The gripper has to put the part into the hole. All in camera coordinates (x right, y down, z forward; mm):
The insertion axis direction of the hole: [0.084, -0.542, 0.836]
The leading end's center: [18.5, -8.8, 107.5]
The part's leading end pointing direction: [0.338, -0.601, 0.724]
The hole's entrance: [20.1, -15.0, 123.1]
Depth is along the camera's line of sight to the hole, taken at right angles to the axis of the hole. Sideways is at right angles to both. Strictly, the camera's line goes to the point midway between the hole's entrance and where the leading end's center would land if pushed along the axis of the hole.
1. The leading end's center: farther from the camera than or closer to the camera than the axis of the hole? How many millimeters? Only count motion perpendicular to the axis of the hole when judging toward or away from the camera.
3.2 mm closer

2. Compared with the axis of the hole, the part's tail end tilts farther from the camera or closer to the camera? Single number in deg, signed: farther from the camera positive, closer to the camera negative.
+3.4

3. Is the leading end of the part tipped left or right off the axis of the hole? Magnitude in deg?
15.9° right
